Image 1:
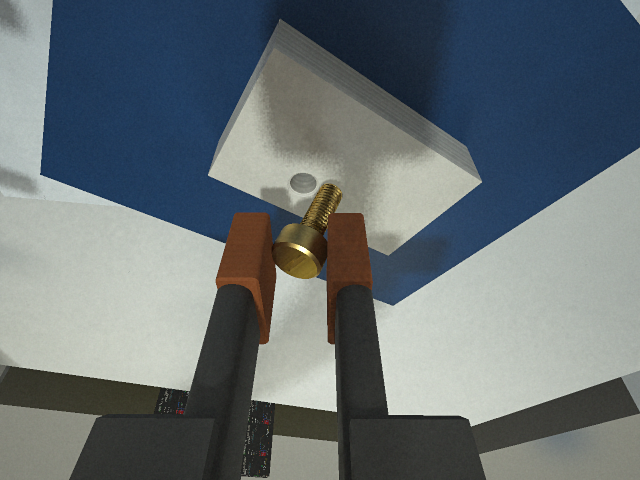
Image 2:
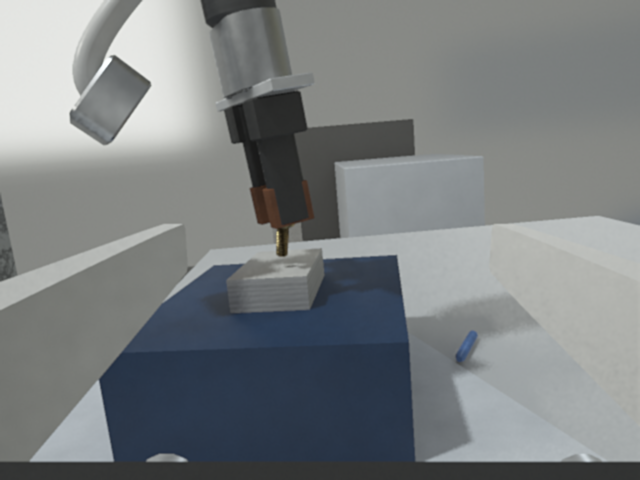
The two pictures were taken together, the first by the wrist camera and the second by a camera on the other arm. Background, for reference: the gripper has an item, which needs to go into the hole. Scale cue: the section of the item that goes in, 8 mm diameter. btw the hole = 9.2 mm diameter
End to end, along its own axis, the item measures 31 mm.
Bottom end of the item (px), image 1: [331, 192]
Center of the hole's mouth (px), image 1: [303, 185]
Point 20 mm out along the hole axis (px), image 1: [301, 228]
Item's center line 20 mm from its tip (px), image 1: [308, 235]
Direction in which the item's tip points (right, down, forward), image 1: [0.35, -0.71, 0.61]
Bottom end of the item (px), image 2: [281, 254]
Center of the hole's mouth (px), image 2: [291, 265]
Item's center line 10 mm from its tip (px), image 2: [282, 240]
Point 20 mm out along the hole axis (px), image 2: [288, 234]
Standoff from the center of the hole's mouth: 6.3 mm
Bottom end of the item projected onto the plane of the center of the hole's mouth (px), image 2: [282, 263]
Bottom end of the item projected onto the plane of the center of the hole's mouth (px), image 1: [331, 179]
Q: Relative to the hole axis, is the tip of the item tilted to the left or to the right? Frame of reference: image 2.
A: Left
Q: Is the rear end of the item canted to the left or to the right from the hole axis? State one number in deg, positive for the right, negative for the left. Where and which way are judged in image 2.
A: +7
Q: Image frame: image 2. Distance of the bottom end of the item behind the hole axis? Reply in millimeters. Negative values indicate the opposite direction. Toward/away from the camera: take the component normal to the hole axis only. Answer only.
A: +8.0
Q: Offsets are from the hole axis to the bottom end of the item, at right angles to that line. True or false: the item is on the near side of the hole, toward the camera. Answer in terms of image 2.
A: False
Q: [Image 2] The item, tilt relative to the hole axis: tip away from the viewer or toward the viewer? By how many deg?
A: 19° away
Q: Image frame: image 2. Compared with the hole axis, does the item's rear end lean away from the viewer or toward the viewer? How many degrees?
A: 19° toward
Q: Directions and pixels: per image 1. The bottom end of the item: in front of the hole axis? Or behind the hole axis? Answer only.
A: In front
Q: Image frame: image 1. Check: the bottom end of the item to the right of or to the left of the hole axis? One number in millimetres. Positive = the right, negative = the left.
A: +9.5
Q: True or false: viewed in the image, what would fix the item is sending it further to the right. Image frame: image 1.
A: False
